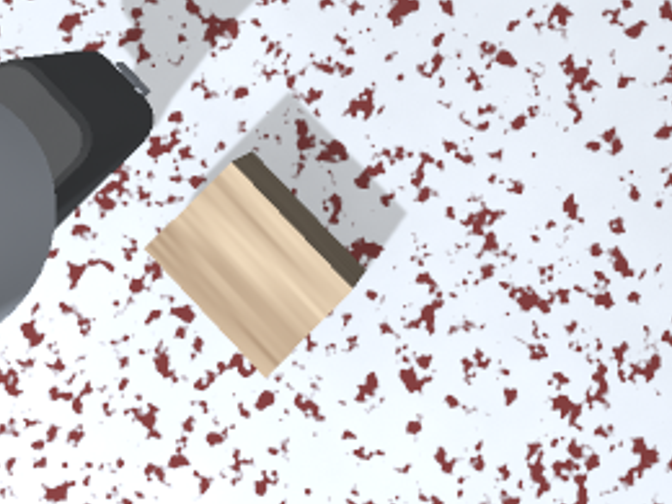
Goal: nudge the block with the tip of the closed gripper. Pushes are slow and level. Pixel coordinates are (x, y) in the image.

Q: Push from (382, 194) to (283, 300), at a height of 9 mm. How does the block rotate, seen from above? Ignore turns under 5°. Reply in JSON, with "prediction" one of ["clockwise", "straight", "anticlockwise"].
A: {"prediction": "clockwise"}
